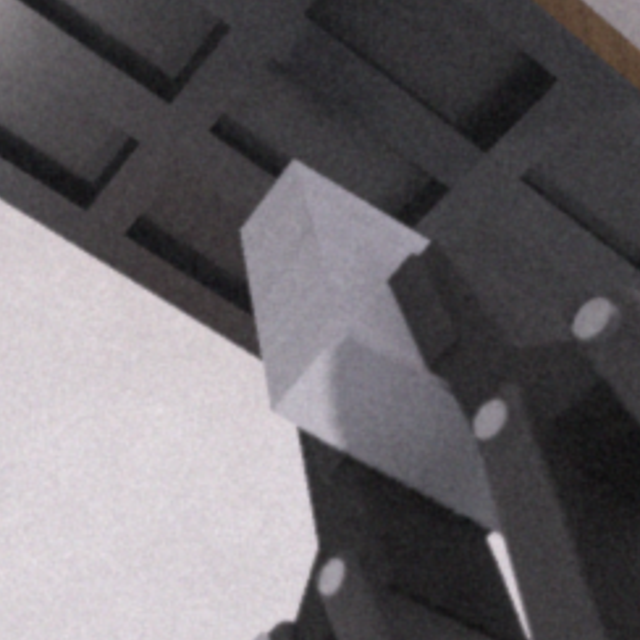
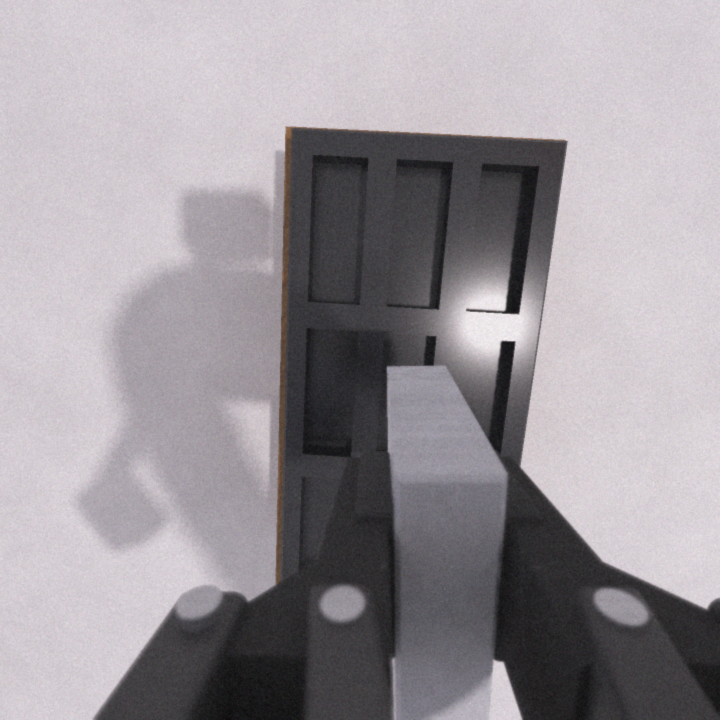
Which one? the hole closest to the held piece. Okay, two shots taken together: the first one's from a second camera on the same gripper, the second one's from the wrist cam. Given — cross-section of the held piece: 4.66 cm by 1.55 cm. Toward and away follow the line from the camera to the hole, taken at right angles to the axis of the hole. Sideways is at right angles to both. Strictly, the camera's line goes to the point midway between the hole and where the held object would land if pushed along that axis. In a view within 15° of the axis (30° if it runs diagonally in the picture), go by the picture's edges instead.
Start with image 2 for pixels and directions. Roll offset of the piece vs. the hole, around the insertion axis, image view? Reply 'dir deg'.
ccw 5

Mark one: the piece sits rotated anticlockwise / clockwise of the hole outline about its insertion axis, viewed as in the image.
anticlockwise

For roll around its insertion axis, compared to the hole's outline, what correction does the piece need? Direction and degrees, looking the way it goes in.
Clockwise 5°

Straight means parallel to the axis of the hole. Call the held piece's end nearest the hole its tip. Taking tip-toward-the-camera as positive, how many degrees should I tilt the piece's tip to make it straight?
-4 degrees

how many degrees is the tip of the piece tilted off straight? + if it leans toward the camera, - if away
+4°

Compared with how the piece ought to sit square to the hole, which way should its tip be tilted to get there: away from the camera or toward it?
Away from the camera

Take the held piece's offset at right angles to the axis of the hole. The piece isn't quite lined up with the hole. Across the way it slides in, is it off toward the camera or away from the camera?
away

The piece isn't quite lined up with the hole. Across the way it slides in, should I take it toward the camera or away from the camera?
toward

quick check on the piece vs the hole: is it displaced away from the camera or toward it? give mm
away from the camera, 1 mm
